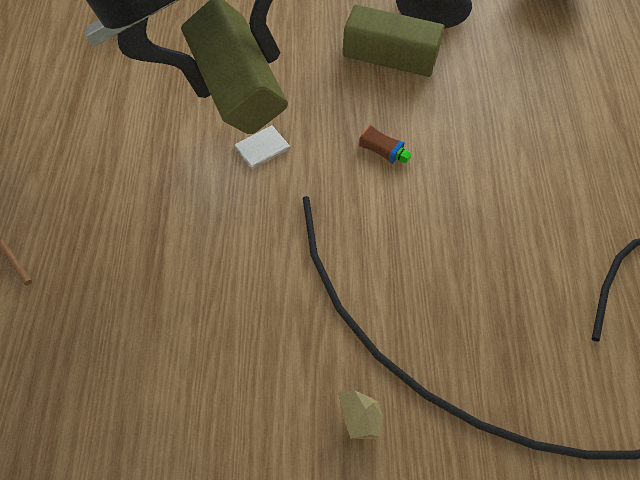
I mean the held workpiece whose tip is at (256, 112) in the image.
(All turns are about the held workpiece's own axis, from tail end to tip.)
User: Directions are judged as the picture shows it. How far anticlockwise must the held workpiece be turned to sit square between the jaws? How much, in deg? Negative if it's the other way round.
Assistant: -17
